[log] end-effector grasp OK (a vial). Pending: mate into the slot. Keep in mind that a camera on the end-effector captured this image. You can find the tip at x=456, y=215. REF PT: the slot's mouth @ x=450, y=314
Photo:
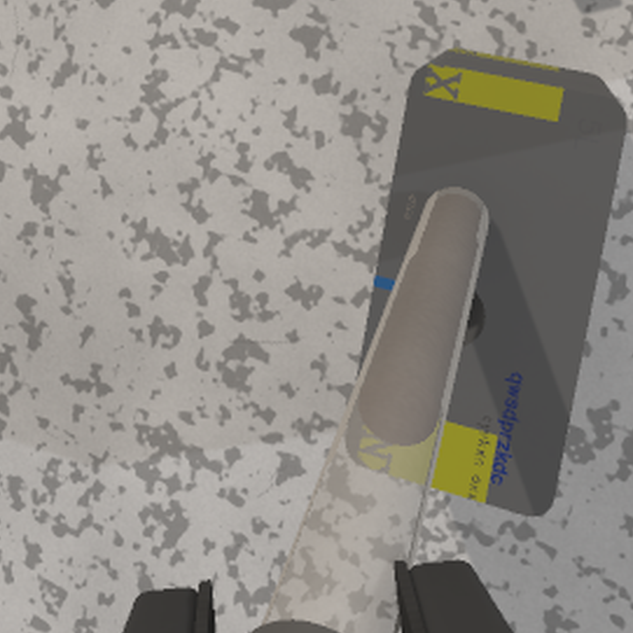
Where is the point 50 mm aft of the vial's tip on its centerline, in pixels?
x=400, y=400
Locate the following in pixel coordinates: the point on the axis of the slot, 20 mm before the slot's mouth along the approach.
x=437, y=360
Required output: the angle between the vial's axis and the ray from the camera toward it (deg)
23 degrees
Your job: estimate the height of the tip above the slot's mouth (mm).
2.0 mm
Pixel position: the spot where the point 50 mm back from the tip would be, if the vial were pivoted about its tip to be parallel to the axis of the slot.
x=418, y=321
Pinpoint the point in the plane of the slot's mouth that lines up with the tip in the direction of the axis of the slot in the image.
x=457, y=212
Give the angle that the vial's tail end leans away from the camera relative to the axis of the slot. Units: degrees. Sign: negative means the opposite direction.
10
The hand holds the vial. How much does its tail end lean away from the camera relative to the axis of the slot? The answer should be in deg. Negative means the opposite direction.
10
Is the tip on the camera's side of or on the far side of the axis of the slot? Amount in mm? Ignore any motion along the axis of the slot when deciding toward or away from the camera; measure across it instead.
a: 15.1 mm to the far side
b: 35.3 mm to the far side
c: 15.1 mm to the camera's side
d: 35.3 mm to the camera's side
c
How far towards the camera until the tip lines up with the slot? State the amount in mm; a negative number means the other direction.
-15.1
